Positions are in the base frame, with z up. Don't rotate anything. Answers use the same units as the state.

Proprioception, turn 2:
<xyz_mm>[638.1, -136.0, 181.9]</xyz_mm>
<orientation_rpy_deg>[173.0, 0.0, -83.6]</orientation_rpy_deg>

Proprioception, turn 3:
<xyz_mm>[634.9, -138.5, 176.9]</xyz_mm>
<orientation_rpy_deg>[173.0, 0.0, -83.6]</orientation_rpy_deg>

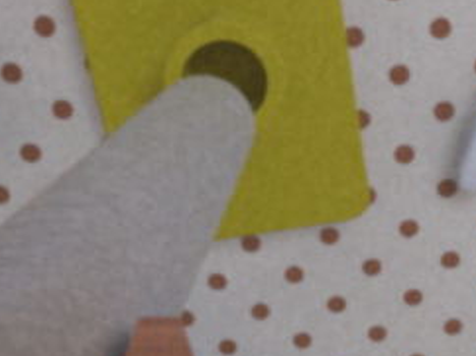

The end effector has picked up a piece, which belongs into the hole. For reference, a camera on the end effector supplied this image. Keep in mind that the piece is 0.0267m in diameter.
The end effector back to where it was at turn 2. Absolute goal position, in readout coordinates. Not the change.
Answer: [638.1, -136.0, 181.9]
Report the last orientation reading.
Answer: [173.0, 0.0, -83.6]
